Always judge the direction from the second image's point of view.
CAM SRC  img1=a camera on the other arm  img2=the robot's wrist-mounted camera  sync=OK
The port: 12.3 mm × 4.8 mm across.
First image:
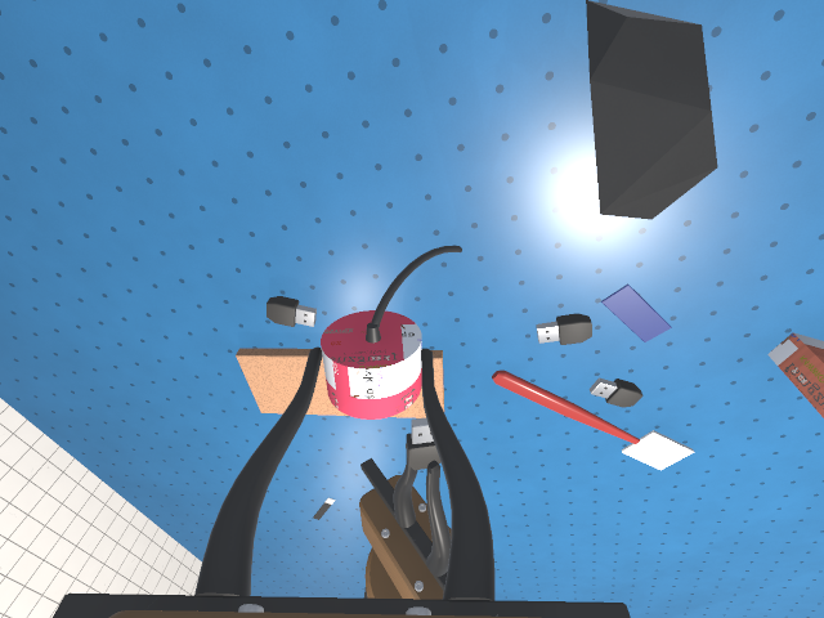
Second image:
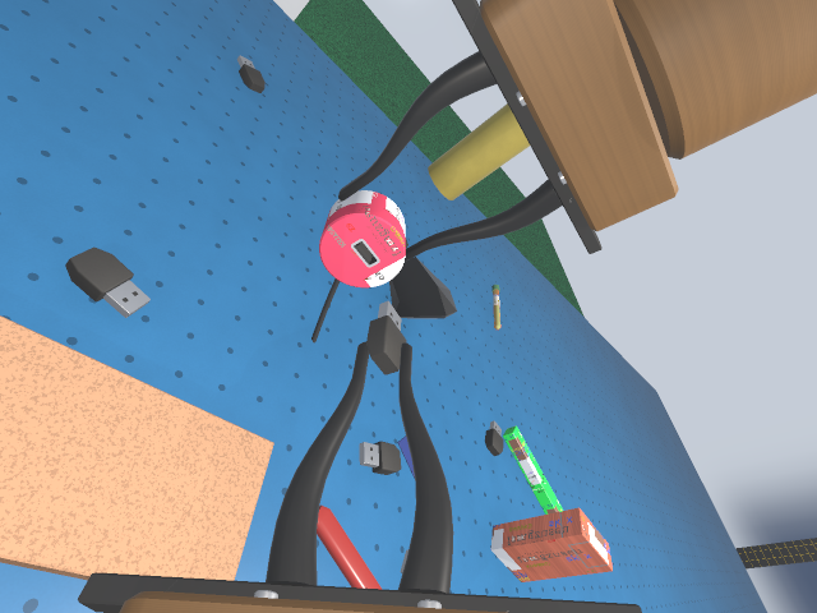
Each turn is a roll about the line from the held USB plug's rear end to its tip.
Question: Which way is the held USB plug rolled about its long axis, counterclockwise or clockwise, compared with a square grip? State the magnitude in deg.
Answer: counterclockwise, 26.3°
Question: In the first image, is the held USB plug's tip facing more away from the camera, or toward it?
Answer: toward
